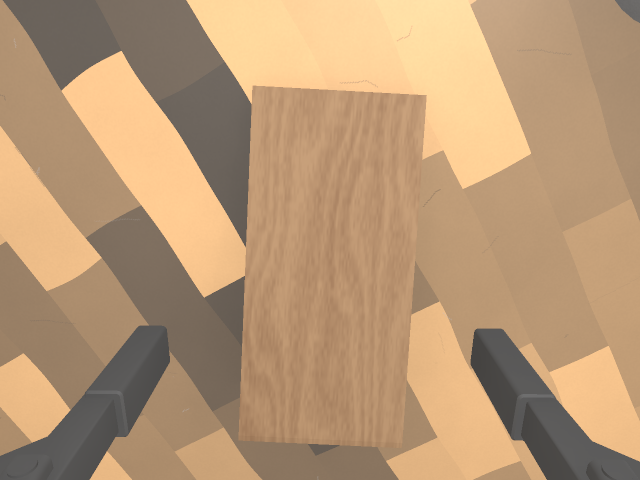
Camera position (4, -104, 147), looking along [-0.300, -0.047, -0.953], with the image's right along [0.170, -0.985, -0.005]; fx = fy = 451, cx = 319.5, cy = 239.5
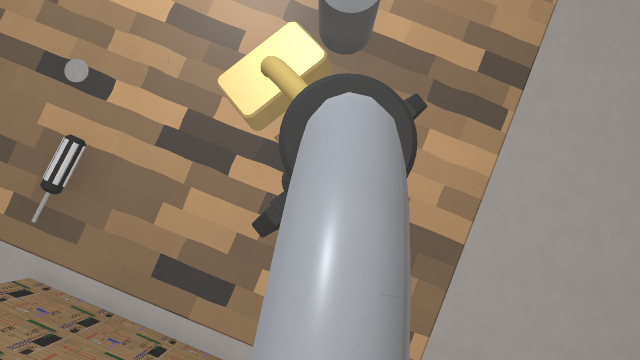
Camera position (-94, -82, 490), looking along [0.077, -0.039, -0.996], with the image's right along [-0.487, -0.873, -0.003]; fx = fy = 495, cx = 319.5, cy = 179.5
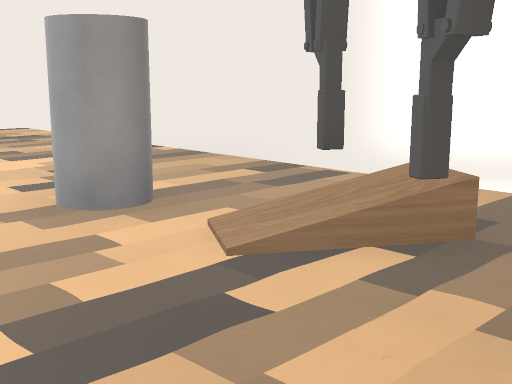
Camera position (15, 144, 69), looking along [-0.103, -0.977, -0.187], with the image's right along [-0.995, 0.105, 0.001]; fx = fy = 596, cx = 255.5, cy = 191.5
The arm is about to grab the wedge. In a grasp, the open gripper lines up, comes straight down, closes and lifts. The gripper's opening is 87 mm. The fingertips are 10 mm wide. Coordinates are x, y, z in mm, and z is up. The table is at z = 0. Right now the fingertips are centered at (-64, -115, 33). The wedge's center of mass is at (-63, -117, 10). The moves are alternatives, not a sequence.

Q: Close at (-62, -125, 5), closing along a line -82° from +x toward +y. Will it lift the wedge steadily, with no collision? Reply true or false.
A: true

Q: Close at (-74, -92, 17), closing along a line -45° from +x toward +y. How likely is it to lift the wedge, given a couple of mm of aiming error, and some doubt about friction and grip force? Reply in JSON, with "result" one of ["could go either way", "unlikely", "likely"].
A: {"result": "unlikely"}

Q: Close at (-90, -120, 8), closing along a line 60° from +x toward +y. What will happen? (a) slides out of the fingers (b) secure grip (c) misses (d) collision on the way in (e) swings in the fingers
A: a

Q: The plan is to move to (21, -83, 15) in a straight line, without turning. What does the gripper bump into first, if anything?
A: Nothing

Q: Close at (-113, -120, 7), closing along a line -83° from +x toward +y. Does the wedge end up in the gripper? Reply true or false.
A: false

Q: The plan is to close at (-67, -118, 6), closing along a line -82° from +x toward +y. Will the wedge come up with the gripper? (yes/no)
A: yes

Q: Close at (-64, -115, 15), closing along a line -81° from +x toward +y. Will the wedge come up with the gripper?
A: Yes

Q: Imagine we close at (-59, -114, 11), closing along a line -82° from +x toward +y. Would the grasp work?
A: Yes.

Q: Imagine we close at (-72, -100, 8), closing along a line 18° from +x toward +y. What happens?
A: A finger hits the wedge on the way in.

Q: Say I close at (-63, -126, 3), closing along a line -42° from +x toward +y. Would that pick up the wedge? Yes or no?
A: No

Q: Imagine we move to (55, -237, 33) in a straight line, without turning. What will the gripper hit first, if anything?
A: The plastic cylinder

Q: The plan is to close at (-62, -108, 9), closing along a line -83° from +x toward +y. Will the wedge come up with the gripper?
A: Yes

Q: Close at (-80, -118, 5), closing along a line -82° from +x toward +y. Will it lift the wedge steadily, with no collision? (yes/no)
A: yes
